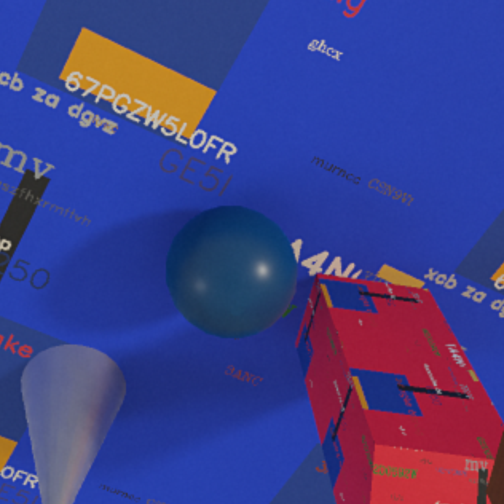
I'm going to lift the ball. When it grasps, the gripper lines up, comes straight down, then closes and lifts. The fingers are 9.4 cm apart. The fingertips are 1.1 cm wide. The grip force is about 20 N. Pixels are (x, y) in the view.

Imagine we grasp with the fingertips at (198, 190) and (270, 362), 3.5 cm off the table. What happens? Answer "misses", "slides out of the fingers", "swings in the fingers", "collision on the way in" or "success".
success
